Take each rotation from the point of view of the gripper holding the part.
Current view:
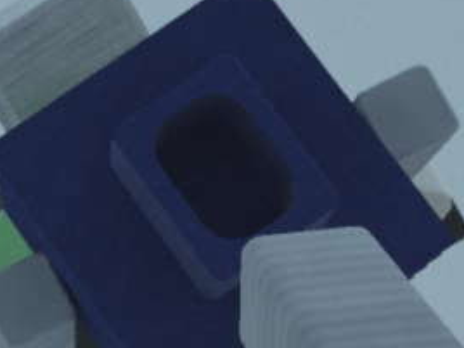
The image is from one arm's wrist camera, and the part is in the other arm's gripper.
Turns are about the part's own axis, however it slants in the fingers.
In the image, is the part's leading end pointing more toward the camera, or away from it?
toward
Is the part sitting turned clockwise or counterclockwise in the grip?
clockwise
